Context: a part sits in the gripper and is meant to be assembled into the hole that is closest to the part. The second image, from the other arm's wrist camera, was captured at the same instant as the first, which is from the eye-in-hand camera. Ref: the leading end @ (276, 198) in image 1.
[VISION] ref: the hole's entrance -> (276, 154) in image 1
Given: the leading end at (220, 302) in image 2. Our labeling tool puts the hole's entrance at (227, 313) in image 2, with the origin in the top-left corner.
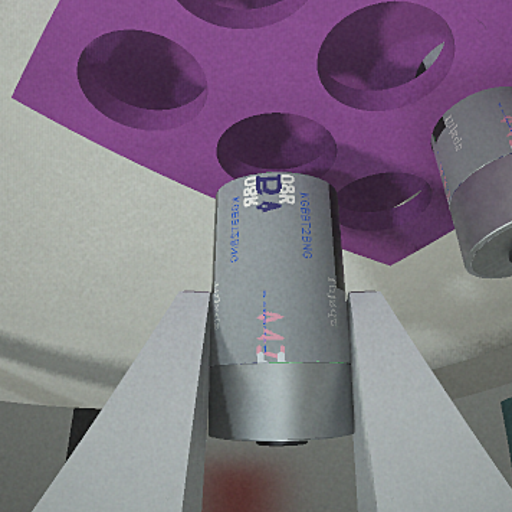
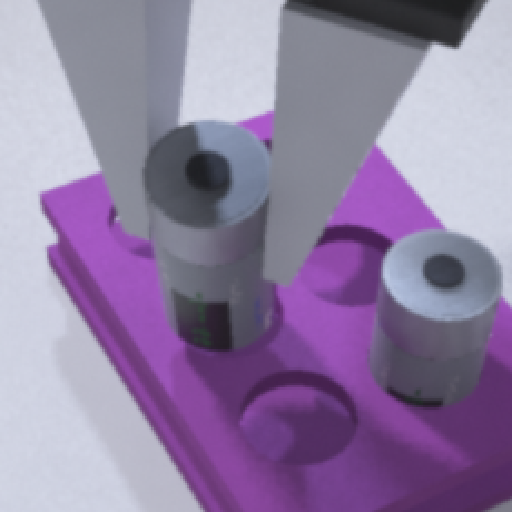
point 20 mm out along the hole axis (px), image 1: (277, 233)
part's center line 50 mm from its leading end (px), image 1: (281, 438)
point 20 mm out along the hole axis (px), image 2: (229, 255)
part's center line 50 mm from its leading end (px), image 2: (207, 172)
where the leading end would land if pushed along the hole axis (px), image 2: (219, 326)
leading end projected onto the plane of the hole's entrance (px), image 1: (276, 167)
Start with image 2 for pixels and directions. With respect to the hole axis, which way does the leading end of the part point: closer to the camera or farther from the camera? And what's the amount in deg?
farther, 9.8°
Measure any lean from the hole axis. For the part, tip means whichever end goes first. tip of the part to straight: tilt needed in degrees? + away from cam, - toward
-9.8°
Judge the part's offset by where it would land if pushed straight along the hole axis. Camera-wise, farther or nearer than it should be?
Nearer
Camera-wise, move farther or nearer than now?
Farther
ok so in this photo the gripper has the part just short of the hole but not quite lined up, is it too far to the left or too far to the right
too far to the left
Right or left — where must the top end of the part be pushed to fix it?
It must be pushed to the right.
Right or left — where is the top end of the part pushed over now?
It is pushed over to the left.
